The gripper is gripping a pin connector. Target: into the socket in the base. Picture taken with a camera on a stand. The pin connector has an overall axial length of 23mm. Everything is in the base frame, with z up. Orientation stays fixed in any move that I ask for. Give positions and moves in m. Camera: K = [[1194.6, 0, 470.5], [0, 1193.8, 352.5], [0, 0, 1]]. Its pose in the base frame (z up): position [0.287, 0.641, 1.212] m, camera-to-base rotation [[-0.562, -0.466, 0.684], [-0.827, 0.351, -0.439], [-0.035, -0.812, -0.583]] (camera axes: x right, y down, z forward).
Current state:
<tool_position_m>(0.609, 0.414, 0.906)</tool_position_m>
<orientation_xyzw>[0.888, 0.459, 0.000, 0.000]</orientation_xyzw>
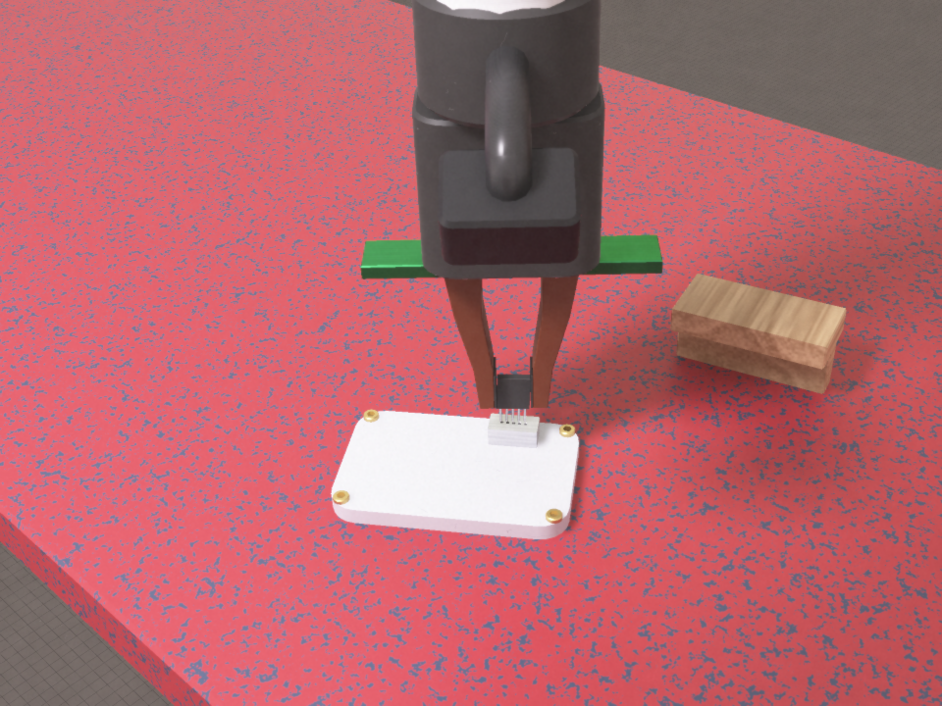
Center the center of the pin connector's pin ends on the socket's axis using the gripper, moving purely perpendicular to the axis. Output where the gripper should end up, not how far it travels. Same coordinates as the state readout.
(0.609, 0.413, 0.906)
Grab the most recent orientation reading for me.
[0.888, 0.459, 0.000, 0.000]
